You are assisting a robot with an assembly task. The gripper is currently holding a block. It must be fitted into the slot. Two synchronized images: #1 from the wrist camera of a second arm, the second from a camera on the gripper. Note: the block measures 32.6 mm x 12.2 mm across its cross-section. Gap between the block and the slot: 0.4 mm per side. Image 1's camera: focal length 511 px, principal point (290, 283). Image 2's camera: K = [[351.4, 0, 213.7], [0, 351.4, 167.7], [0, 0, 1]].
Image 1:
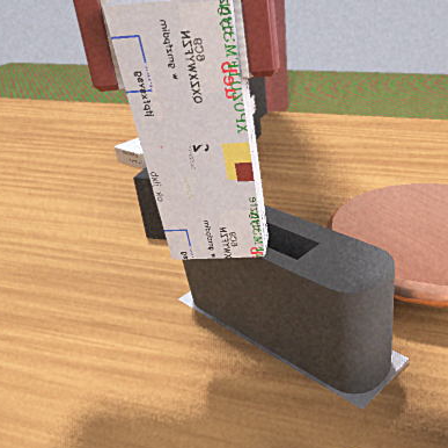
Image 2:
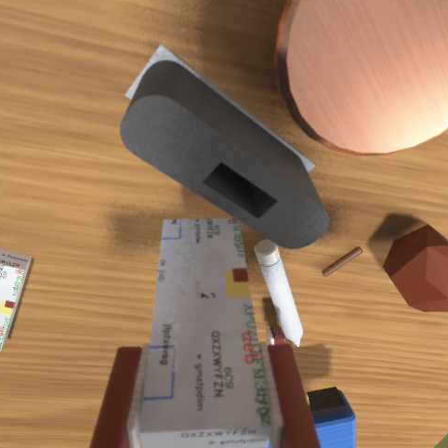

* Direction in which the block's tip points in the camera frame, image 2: [-0.05, -0.53, 0.85]
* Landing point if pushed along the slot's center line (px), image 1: (224, 263)
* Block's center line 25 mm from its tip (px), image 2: (202, 273)
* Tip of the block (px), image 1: (221, 248)
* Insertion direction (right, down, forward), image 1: [0.09, 0.79, 0.61]
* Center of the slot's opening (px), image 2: (240, 191)
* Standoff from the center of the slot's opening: 7 mm
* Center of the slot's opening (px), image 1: (275, 237)

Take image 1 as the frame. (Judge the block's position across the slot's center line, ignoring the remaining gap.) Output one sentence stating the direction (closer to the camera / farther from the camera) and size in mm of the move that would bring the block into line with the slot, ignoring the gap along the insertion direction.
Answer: Move it 11 mm farther from the camera.

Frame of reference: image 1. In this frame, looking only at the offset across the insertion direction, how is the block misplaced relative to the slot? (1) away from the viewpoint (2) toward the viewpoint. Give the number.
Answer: 2
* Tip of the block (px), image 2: (201, 229)

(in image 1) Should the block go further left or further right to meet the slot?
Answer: right

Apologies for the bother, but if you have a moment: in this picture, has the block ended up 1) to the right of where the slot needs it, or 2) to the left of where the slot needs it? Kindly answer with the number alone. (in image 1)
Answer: 2

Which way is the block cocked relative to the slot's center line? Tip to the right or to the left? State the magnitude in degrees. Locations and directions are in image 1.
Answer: 1° left
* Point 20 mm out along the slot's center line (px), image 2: (245, 221)
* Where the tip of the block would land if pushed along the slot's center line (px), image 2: (201, 219)

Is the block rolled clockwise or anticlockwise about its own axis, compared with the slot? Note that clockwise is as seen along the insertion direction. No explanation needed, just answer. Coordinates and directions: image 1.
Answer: Anticlockwise

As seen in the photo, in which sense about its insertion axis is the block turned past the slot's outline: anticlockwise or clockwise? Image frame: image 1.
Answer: anticlockwise
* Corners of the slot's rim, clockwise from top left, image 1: (233, 232), (256, 218), (320, 243), (297, 260)
